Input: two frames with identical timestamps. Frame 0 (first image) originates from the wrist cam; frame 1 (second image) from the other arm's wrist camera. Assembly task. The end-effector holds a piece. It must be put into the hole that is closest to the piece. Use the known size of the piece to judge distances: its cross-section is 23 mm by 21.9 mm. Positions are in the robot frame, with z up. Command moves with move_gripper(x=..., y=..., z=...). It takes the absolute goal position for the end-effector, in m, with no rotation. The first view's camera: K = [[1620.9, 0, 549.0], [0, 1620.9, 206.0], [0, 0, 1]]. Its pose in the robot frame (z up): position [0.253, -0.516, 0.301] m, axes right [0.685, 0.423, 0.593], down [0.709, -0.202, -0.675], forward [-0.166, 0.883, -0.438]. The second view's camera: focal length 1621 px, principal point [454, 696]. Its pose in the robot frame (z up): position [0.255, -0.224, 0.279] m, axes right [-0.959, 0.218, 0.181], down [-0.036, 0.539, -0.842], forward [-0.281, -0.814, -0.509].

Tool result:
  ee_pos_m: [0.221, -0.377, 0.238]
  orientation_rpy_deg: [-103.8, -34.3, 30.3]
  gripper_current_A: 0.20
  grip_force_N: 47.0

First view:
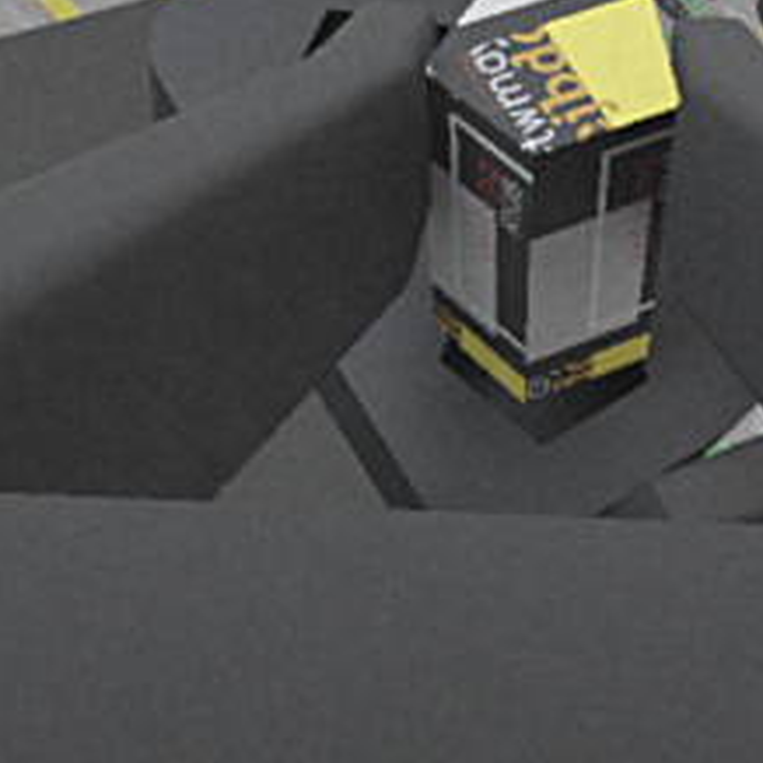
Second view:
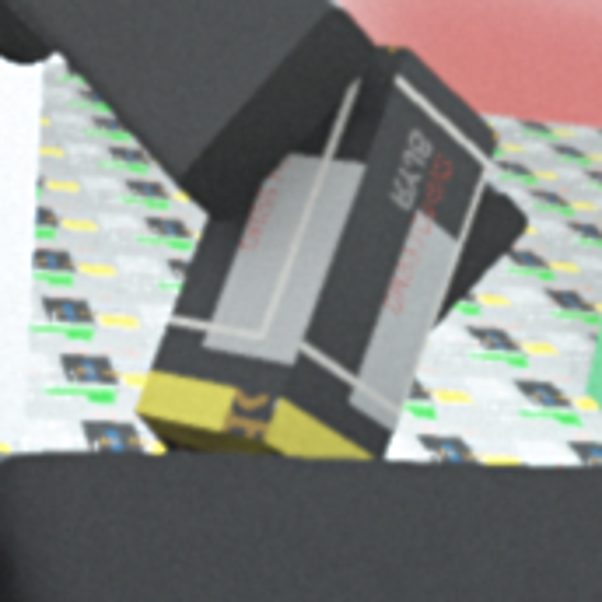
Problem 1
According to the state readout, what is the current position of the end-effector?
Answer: [0.221, -0.377, 0.238]
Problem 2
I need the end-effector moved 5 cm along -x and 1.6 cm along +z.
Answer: move_gripper(x=0.171, y=-0.377, z=0.254)
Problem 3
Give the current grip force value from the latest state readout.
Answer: 47.0 N
